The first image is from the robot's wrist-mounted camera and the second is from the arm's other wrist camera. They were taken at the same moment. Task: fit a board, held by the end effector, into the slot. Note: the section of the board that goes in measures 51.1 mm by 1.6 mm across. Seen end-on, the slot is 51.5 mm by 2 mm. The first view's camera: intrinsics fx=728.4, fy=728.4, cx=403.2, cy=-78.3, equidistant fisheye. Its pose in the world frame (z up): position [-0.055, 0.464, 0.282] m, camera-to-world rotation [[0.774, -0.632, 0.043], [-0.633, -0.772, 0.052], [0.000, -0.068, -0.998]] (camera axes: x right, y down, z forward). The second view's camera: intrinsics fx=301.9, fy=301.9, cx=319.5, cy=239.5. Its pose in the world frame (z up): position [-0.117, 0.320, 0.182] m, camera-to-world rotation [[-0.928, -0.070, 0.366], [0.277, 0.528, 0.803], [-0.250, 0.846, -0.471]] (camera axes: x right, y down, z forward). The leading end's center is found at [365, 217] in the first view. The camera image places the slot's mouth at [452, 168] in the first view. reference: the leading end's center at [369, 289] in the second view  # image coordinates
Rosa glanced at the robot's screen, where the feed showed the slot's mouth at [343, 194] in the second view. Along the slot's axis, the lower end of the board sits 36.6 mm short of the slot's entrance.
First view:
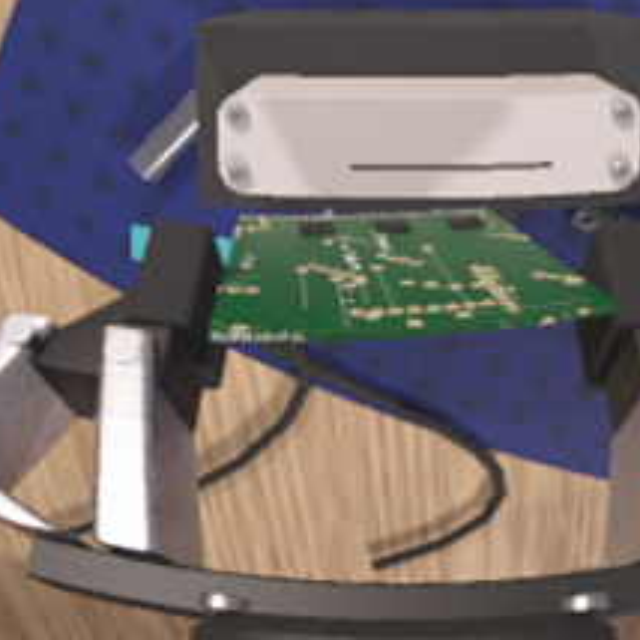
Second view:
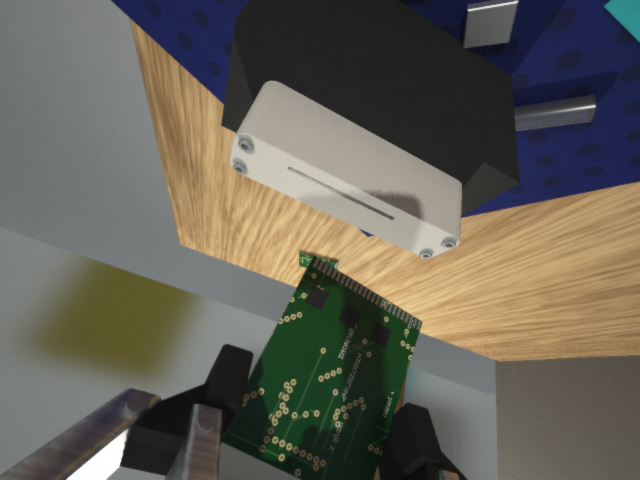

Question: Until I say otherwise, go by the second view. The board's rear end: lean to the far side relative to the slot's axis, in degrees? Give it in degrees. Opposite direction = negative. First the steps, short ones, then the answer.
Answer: If it were straight, the board would be seen about 69° from end-on
It's seen about 70° from end-on
Its rear end leans 70 - 69 = 1° to the far side, so its leading end points to the near side
Final answer: +1

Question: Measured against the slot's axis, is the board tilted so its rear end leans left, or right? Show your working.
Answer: Leading end at [369, 289]
50 mm back along its center line: [312, 427]
If it were straight, that would be at [341, 440]
The difference has a component of 30.3 px left
At about 3.25 px/mm, that's 30.3 / 3.25 = 9.3 mm
Its rear end leans asin(9.3 / 50) = 11° that way, so its leading end points right
Final answer: left

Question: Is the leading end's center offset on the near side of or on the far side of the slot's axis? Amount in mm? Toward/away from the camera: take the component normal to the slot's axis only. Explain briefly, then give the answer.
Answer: The second view: leading end at [369, 289], slot at [343, 194]
The first view: leading end at [365, 217], slot at [452, 168]
Let g be the gap along the axis, d the offset away from the second view's camera, and s the offset to the right in the second view
s ≈ 18.9 mm
In the second view it looks 32.3 mm out along the axis: 0.79 g + 0.61 d - 0.05 s = 32.3
In the first view it looks 5.9 mm out along the axis: 0.27 g - 0.95 d + 0.14 s = 5.9
Solving: g = 36.7 mm, d = 7.0 mm
Final answer: far side, 7.0 mm

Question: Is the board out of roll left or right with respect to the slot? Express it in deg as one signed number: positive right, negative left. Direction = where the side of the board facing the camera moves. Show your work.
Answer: Across its leading end, its midline runs from [314, 256] to [420, 320]
Matched to the slot, that would run from [314, 256] to [420, 320]
So it's rolled about 0°
Final answer: 0
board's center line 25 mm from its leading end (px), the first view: [381, 250]
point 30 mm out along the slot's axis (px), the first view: [461, 205]
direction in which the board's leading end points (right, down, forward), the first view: [-0.16, 0.17, 0.97]
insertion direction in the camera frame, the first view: [0.00, 0.07, 1.00]
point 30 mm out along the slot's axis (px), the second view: [326, 255]
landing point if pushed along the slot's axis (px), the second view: [383, 213]
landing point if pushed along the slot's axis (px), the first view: [372, 170]
